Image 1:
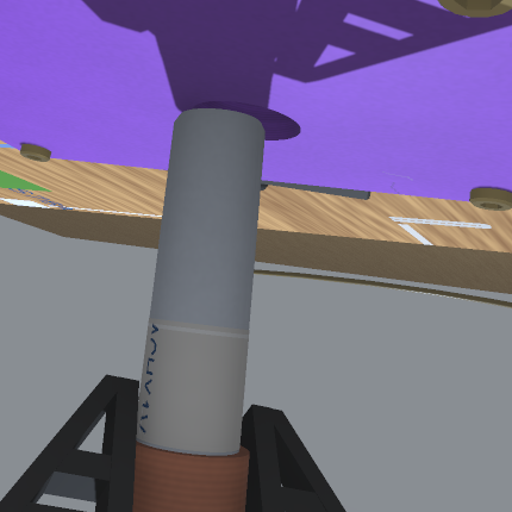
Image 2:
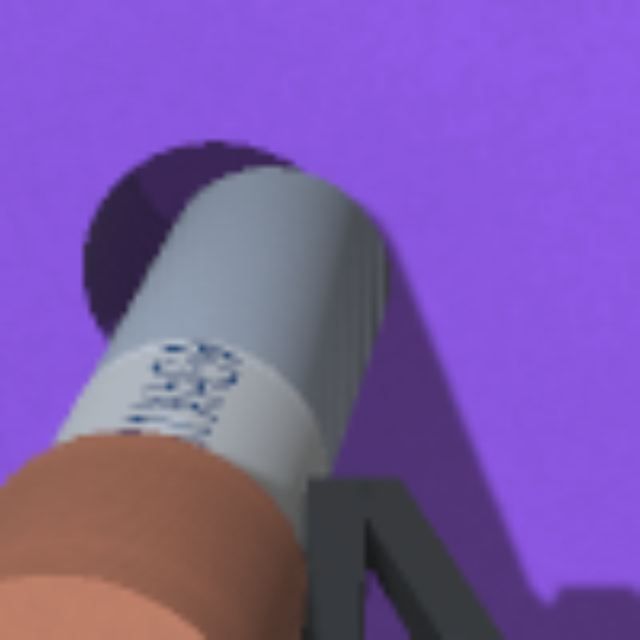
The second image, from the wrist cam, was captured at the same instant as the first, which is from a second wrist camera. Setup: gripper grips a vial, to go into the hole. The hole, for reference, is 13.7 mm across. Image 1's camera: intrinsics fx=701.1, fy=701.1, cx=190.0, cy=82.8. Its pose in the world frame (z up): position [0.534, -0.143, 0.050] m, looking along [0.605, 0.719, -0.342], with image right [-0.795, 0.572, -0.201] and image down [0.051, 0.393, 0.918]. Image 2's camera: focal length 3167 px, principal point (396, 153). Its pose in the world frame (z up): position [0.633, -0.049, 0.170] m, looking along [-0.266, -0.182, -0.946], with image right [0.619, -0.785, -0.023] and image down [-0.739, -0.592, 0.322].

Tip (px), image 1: (220, 120)
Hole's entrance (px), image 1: (245, 121)
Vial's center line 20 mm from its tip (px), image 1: (202, 289)
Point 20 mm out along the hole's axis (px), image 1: (214, 286)
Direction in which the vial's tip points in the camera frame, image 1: [0.11, -0.94, 0.32]
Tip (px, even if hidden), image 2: (280, 268)
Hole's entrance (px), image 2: (219, 272)
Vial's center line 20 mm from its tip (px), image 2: (210, 428)
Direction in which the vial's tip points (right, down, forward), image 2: [0.12, -0.31, 0.94]
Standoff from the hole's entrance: 0.6 mm
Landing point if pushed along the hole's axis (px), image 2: (280, 264)
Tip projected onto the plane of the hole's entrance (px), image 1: (221, 116)
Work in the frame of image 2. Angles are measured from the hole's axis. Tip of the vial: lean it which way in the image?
Left
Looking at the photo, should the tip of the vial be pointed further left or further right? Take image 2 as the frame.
It should be pointed further left.
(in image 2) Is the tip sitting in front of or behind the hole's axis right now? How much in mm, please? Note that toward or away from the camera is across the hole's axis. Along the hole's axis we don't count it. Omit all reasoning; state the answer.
1.0 mm in front
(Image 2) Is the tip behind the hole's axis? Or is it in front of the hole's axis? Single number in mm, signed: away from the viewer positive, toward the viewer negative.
-1.0
